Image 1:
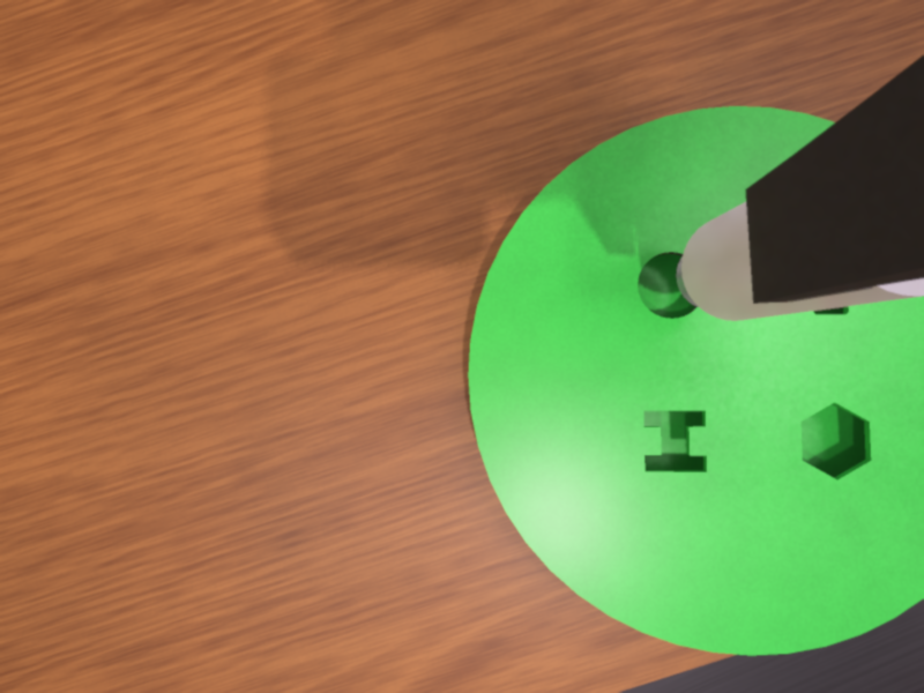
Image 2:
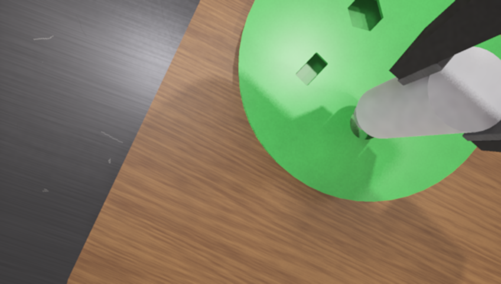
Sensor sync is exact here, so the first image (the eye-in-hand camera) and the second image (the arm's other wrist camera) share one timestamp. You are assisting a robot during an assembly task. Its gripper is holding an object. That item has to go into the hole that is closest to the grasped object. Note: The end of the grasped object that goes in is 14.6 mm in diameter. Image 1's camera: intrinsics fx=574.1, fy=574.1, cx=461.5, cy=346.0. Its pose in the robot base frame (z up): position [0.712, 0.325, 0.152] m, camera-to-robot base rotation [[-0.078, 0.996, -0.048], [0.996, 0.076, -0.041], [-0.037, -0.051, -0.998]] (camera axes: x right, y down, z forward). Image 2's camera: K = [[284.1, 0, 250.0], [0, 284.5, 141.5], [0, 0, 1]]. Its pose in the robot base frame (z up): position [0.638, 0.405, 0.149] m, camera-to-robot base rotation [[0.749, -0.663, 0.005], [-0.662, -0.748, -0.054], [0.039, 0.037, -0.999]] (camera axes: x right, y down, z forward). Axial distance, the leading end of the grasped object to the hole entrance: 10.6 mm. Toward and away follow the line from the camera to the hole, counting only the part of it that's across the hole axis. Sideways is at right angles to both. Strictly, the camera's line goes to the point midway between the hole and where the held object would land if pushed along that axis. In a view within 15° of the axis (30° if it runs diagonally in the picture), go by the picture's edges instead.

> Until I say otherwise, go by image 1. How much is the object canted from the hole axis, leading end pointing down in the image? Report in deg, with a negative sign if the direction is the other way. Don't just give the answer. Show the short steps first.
Leading end at [708, 276]
10 mm back along its center line: [730, 269]
If it were straight, that would be at [727, 268]
The difference has a component of 2.4 px down in the image
At about 4.94 px/mm, that's 2.4 / 4.94 = 0.5 mm
Its back end leans asin(0.5 / 10) = 3° that way, so its leading end points up in the image
Answer: -3
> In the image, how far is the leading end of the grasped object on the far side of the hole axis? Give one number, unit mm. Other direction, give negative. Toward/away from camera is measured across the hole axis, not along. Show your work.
Image 1: leading end at [708, 276], hole at [671, 285]
Image 2: leading end at [369, 115], hole at [366, 123]
Let g be the gap along the axis, d the offset away from image 1's camera, and s the offset downward in image 1
s ≈ 1.7 mm
In image 1 it looks 7.5 mm out along the axis: 0.34 g + 0.94 d - 0.02 s = 7.5
In image 2 it looks 1.5 mm out along the axis: 0.41 g - 0.84 d + 0.36 s = 1.5
Solving: g = 10.7 mm, d = 4.2 mm
Answer: +4.2
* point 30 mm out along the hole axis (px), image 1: [724, 259]
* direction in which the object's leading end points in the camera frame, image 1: [-0.02, 0.02, 1.00]
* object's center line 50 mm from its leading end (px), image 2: [450, 94]
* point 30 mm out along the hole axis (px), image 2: [401, 120]
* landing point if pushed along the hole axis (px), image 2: [359, 116]
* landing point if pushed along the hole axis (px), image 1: [690, 284]
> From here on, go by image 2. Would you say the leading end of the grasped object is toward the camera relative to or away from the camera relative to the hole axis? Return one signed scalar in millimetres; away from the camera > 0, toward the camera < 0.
-3.1
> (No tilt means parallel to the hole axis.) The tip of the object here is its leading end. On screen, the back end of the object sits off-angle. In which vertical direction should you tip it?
Down
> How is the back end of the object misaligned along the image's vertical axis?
Tilted up
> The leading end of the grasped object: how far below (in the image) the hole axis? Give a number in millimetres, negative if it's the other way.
-3.3
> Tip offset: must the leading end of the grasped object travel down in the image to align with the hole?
yes
